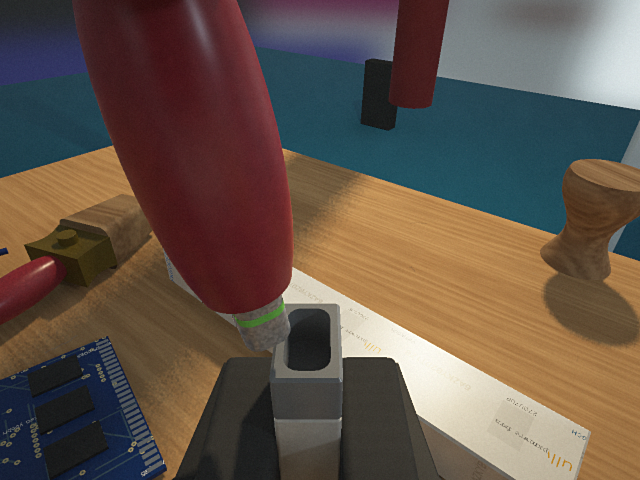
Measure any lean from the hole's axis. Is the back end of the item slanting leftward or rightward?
It slants leftward.
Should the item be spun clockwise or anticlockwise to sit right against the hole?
clockwise
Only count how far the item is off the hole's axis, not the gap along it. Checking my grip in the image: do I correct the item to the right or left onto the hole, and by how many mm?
Right, 5.5 mm
